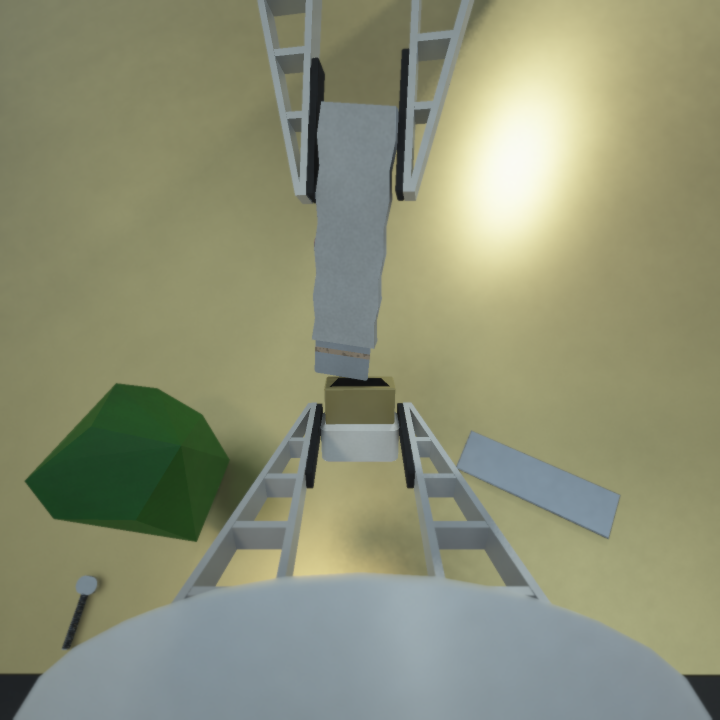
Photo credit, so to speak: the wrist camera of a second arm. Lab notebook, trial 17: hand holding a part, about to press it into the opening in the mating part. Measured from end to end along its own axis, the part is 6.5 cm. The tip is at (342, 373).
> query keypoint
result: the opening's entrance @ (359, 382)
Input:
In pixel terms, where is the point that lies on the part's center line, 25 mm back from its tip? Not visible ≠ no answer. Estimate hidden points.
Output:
(348, 287)
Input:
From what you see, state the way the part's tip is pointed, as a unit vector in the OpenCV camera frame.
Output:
[-0.07, 0.89, 0.45]
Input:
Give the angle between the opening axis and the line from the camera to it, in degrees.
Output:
64
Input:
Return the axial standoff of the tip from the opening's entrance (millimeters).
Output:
2
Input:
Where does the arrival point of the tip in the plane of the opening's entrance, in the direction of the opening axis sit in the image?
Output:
(342, 378)
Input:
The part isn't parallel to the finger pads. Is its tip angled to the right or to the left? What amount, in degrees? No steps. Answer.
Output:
7° left
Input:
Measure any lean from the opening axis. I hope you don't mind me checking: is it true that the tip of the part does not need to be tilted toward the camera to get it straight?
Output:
No
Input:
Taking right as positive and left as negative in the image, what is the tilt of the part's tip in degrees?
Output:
-5°
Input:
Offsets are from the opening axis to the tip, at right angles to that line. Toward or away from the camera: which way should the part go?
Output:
Toward the camera
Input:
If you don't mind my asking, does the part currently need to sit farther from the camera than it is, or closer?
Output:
closer
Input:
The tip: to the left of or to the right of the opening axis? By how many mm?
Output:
5 mm left
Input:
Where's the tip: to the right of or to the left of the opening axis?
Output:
Left
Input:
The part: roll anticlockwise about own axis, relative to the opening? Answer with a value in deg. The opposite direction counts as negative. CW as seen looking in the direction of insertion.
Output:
-11
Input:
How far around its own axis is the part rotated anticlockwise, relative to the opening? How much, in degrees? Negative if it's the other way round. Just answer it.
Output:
-11
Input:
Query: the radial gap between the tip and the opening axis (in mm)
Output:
6
